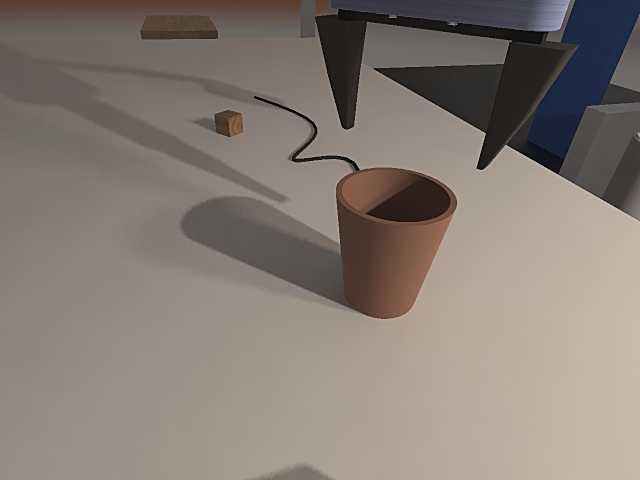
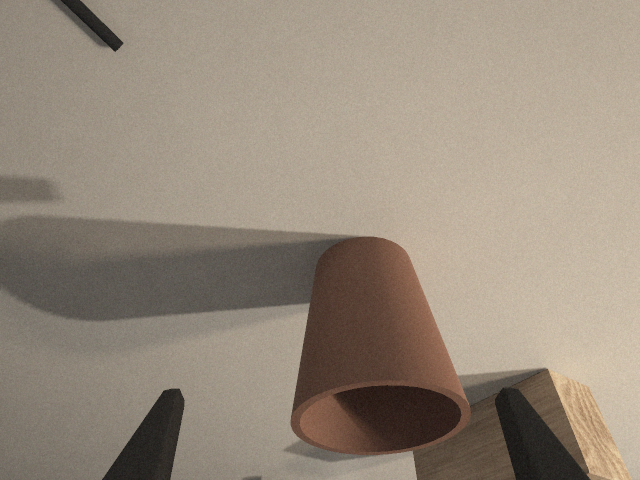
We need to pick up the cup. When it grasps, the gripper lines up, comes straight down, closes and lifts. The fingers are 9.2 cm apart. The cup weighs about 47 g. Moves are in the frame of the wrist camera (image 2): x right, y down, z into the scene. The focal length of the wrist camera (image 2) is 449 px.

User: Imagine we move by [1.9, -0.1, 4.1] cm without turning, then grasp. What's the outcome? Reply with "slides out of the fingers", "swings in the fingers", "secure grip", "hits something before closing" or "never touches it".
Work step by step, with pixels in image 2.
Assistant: Open fingertips: [266, 353] and [506, 353]
Their height above the table: 5.6 cm
Way in: clear.
The fingers overlap it by 2.0 cm from their tips.
Width at the pads: 6.1 cm
Once gripped, the pads press on it about 20° from head-on.
Weight: about 47 g
Center of mass: [369, 332], 1.7 cm horizontally from the middle of where it's gripped
The pads can hold that.
Answer: secure grip

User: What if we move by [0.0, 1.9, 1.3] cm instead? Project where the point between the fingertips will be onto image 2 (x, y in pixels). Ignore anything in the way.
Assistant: [339, 441]

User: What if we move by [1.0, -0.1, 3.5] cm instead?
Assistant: [363, 359]
